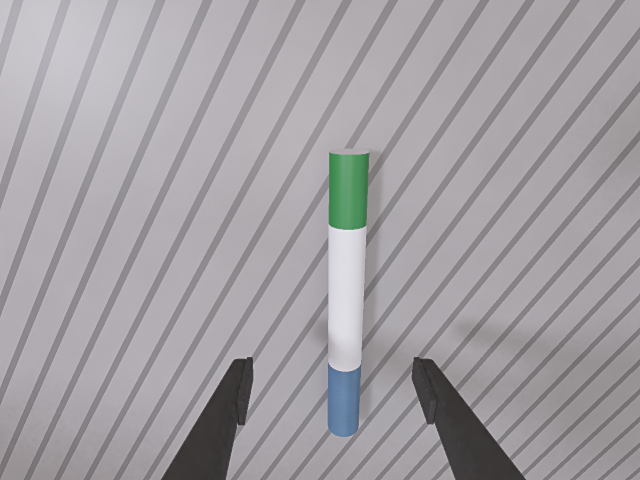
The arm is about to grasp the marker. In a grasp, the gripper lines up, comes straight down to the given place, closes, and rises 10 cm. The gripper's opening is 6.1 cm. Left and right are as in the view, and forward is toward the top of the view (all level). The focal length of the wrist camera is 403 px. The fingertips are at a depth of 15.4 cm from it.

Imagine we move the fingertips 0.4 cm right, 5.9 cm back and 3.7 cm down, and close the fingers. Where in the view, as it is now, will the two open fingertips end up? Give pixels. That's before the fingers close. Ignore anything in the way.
[277, 414] and [394, 413]

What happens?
It's held firmly, and lifts cleanly.

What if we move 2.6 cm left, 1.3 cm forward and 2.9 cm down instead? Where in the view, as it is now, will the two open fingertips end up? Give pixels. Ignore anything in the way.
[199, 300] and [339, 300]
